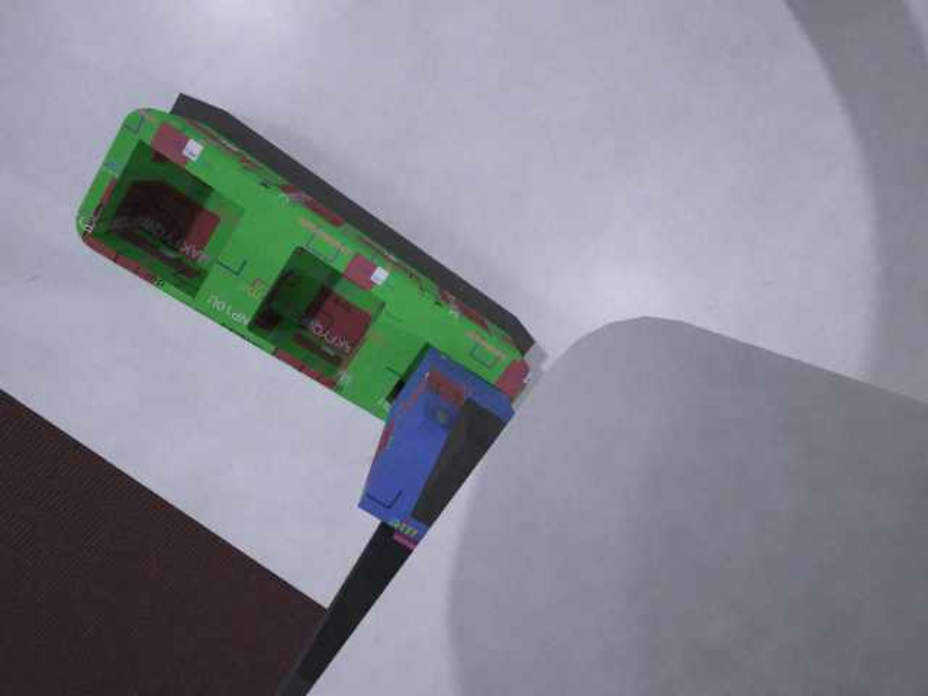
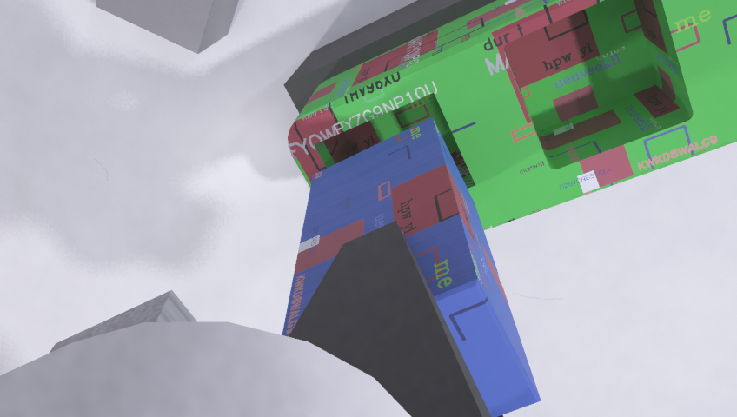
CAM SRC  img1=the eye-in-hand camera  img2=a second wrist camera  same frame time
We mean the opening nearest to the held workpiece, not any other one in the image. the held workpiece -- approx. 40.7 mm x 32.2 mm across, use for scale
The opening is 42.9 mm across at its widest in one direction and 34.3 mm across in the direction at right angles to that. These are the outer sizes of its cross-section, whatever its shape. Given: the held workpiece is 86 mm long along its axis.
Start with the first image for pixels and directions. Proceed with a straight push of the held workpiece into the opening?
No. Tilt the held workpiece's back end 2° right and 6° to the far side, pivoting on its tip. Move the held workpiece 3 mm left and 2 mm to the far side. Then guide it straight in.
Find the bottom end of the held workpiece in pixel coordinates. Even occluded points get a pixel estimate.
(449, 400)
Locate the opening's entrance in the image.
(443, 395)
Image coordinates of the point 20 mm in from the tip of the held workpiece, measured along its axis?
(450, 416)
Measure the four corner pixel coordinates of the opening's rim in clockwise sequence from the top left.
(426, 341), (501, 390), (459, 445), (384, 400)
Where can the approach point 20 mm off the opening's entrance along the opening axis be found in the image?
(445, 414)
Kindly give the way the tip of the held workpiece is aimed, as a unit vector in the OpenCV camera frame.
[-0.04, -0.21, 0.98]
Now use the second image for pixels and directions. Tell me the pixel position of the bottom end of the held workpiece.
(394, 188)
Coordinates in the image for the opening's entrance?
(394, 165)
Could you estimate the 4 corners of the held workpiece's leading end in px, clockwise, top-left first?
(316, 174), (431, 119), (471, 201), (362, 249)
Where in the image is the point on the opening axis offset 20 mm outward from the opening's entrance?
(389, 191)
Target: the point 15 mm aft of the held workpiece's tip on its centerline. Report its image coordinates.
(396, 210)
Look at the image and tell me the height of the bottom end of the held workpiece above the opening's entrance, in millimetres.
11
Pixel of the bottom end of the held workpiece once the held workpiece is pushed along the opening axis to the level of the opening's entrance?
(397, 173)
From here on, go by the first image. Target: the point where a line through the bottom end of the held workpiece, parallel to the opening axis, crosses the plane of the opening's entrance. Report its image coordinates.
(448, 390)
